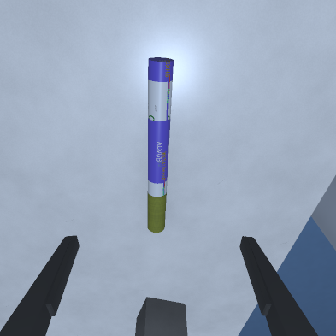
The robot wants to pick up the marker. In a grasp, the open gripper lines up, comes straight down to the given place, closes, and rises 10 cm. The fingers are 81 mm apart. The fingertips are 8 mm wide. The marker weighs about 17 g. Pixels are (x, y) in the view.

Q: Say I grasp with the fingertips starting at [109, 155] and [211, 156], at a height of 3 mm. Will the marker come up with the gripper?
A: Yes
